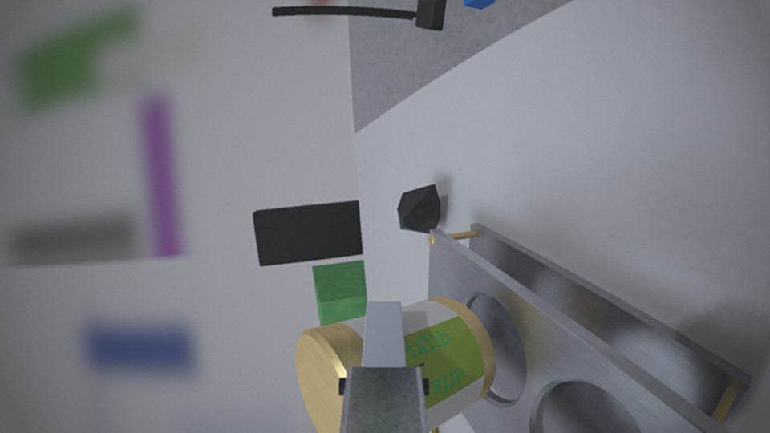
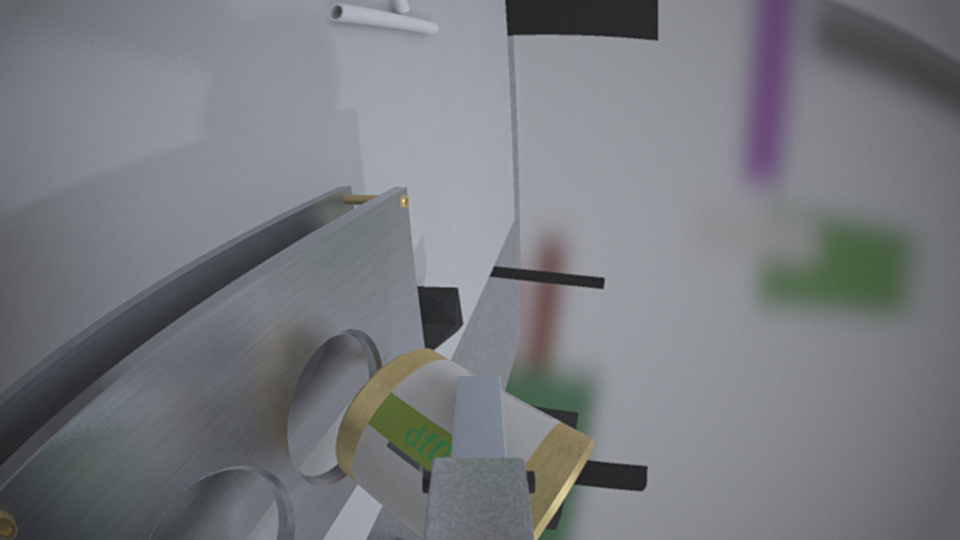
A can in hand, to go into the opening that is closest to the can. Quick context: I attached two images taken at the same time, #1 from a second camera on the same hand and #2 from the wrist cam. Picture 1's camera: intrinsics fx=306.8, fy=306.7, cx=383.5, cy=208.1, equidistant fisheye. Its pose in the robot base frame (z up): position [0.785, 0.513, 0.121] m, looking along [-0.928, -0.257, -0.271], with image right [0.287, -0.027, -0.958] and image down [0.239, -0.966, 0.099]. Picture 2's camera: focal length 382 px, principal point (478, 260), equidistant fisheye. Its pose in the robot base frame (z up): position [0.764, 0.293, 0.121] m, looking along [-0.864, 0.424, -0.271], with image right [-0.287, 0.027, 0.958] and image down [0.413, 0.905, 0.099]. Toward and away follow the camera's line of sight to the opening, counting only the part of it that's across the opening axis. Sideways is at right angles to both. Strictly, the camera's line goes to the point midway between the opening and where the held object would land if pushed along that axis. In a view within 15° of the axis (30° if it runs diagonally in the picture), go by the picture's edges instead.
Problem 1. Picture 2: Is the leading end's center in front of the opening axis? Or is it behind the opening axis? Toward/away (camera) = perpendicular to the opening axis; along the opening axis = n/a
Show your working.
Picture 2: leading end at (391, 412), opening at (343, 409)
Picture 1: leading end at (450, 351), opening at (486, 351)
Let g be the gap along the axis, d the offset away from picture 2's camera, and s the offset downward in picture 2
s ≈ -4.6 mm
In picture 2 it looks 18.4 mm out along the axis: 0.85 g + 0.52 d + 0.01 s = 18.4
In picture 1 it looks -6.1 mm across the axis (down is positive): -0.98 d + 0.2 s = -6.1
Solving: g = 18.5 mm, d = 5.3 mm
=> behind
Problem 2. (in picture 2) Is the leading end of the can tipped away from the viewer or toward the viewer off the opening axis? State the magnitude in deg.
4 deg away
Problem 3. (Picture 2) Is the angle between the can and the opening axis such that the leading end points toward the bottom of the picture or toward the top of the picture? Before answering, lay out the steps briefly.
Leading end at (391, 412)
50 mm back along its center line: (498, 485)
If it were straight, that would be at (518, 441)
The difference has a component of 46.6 px toward the bottom of the picture
At about 2.76 px/mm, that's 46.6 / 2.76 = 16.9 mm
Its back end leans asin(16.9 / 50) = 20° that way, so its leading end points toward the top of the picture
=> up
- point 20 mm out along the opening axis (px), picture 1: (453, 362)
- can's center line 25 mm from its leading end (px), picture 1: (413, 368)
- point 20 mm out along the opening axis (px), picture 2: (386, 423)
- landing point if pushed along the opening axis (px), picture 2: (352, 401)
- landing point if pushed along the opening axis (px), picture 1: (480, 342)
